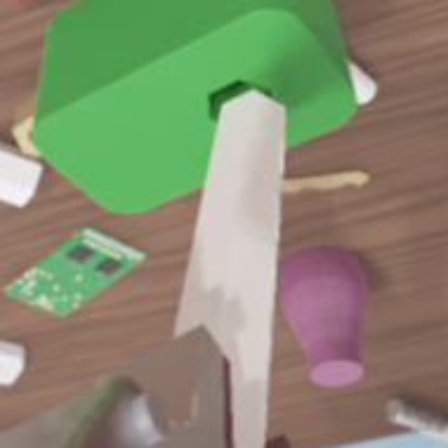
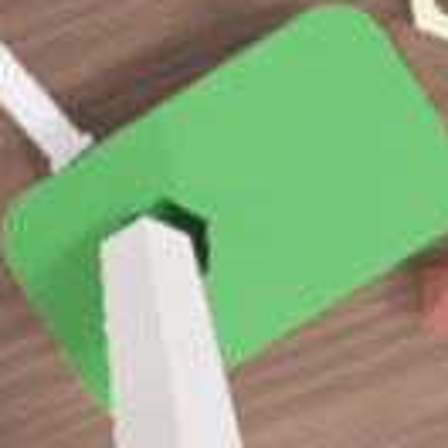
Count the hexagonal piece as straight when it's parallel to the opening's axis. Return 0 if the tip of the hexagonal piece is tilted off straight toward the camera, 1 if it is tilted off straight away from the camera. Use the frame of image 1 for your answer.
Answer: 1

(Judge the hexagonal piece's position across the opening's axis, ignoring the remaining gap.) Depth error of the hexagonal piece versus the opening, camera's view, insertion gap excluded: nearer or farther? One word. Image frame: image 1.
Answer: nearer

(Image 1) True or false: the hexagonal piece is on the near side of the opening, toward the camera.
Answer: True

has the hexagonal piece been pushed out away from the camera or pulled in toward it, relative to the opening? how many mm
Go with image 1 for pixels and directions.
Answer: pulled in toward the camera, 1 mm

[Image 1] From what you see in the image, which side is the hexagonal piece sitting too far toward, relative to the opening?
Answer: The right

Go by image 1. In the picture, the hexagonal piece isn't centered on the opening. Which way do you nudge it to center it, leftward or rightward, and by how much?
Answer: Leftward, 3 mm

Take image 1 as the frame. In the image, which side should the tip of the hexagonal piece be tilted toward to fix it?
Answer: Left

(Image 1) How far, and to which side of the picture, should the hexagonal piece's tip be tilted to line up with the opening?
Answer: 8° to the left
